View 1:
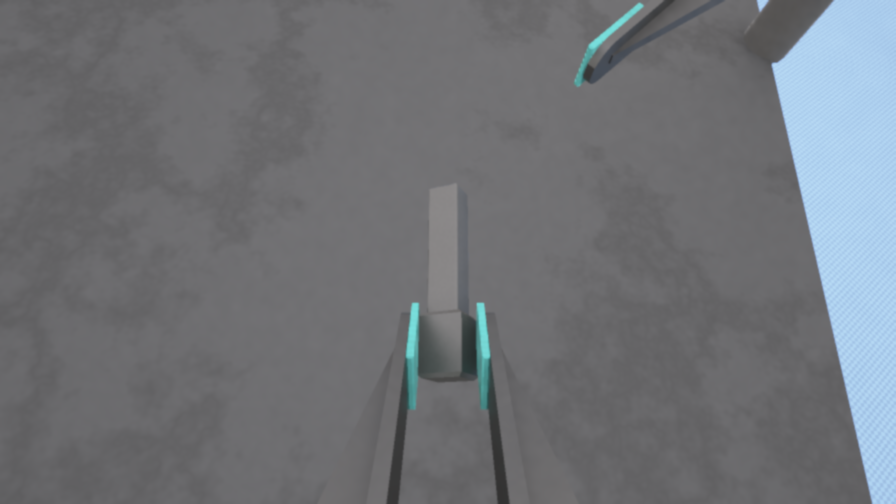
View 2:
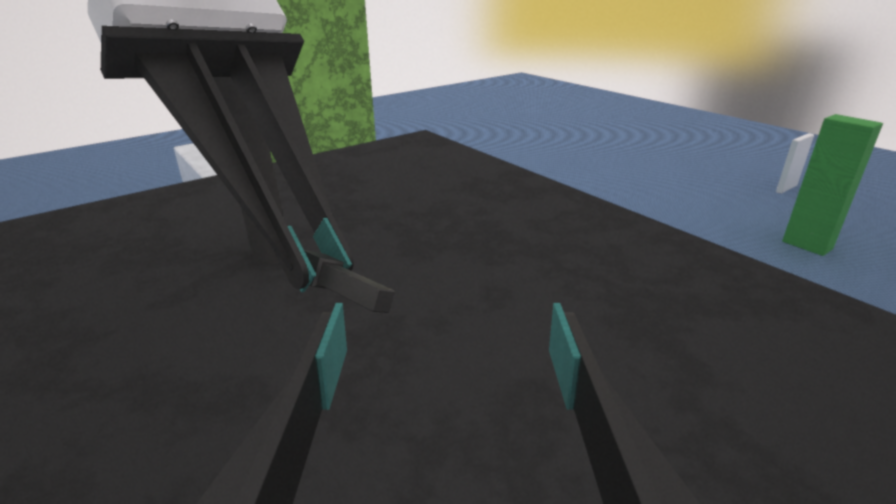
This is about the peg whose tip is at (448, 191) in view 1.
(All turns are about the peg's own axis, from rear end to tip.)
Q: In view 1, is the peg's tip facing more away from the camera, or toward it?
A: Away
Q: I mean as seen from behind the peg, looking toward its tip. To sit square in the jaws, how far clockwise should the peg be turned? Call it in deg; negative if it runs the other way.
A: 23
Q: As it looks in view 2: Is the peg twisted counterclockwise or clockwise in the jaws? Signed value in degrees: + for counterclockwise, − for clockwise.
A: -23
